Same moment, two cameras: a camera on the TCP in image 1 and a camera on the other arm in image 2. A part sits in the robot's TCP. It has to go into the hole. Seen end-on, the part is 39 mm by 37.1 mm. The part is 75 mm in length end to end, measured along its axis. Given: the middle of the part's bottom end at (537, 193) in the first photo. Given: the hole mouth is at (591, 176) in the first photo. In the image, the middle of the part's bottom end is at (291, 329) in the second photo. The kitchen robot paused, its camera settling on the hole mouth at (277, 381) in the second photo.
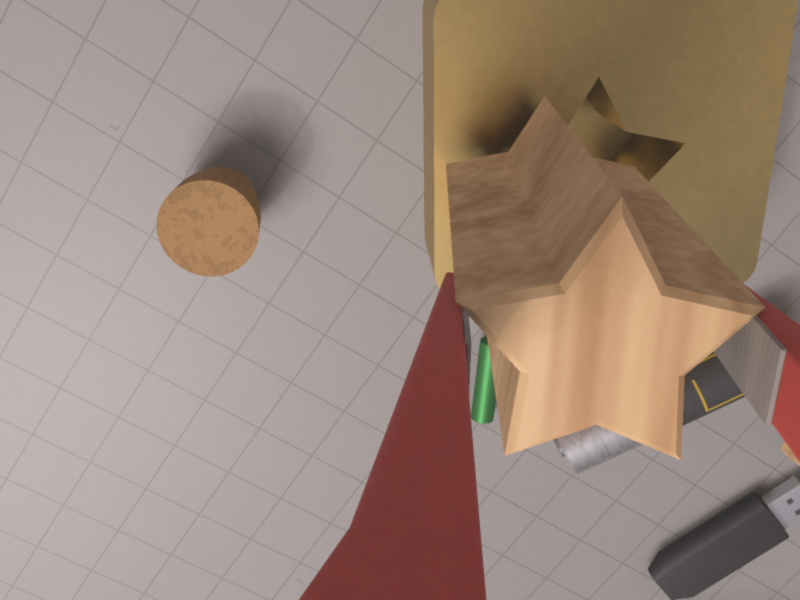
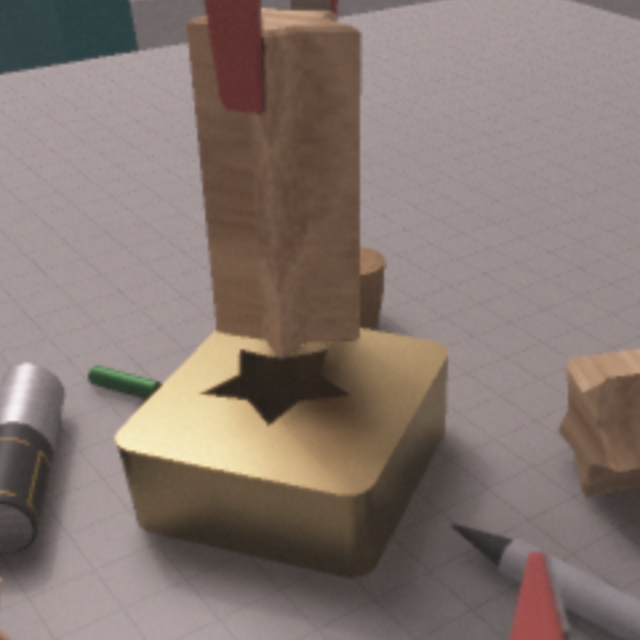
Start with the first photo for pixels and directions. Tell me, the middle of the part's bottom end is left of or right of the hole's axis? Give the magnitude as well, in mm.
13.9 mm left
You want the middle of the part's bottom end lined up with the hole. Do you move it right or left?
Right
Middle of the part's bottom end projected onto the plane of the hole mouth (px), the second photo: (293, 355)
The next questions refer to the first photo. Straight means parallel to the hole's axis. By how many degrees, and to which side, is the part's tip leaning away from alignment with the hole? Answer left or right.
5.3 degrees, right
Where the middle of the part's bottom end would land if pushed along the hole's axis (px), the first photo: (529, 183)
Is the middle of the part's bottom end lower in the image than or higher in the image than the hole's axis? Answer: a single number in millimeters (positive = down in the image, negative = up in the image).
1.4
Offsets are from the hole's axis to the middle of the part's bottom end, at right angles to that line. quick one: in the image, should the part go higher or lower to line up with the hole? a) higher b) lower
a
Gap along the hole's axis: 8.4 mm
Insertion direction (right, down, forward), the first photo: [-0.06, -0.39, 0.92]
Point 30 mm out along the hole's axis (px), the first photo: (635, 216)
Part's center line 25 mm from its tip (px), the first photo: (553, 230)
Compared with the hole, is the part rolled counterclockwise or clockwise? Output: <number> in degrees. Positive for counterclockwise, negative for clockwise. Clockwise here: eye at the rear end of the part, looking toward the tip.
-1.5
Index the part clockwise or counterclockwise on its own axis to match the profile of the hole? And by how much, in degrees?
1.5 deg counterclockwise
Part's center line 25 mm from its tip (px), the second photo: (287, 238)
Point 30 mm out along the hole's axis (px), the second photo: (266, 278)
